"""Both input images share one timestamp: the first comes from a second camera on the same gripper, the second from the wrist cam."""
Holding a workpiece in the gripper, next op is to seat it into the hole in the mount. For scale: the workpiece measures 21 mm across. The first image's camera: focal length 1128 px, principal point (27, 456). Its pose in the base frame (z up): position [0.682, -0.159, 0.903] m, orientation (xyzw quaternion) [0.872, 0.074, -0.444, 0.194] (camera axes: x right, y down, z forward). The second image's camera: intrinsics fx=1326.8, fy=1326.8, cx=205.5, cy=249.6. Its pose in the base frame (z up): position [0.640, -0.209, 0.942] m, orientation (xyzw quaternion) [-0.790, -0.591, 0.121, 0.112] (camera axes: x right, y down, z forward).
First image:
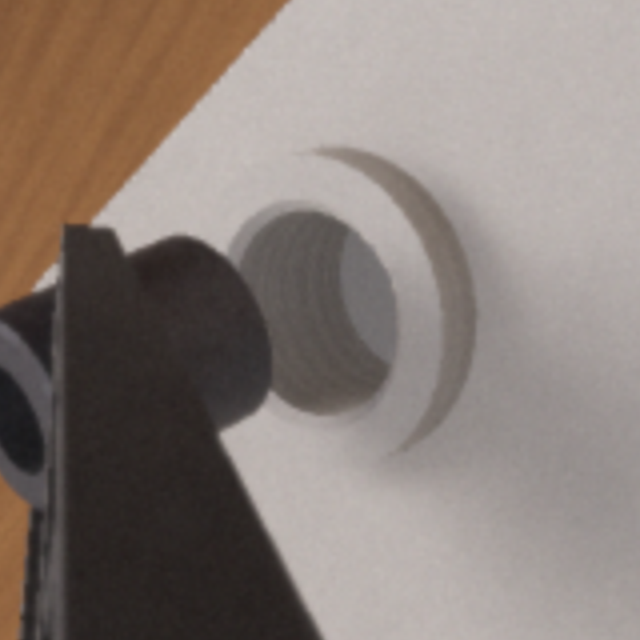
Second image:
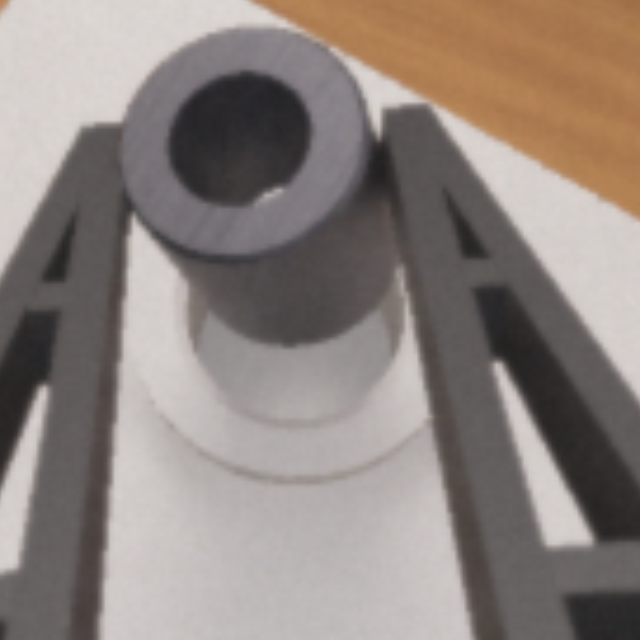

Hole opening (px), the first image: (302, 318)
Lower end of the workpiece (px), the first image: (202, 330)
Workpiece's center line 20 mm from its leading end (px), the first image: (47, 402)
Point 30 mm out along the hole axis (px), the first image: (91, 383)
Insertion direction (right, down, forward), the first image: [0.80, -0.27, 0.53]
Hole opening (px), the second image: (295, 307)
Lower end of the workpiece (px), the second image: (294, 242)
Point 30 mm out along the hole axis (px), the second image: (297, 207)
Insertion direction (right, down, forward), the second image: [0.06, 0.32, 0.95]
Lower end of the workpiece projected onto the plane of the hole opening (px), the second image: (293, 280)
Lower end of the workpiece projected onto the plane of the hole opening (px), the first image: (282, 306)
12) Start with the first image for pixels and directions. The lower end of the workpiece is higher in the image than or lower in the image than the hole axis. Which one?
Higher
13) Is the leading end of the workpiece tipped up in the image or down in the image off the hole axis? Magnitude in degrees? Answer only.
Up, 7°
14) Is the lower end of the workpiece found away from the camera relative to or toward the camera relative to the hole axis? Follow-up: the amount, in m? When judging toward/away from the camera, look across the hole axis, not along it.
Away, 0.0023 m
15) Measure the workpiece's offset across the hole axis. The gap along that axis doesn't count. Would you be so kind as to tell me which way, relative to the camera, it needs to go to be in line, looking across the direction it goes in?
Toward the camera
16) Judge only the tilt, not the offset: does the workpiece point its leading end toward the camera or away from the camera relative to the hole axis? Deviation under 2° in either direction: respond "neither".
Toward
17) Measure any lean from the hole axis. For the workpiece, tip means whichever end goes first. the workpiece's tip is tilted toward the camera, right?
yes
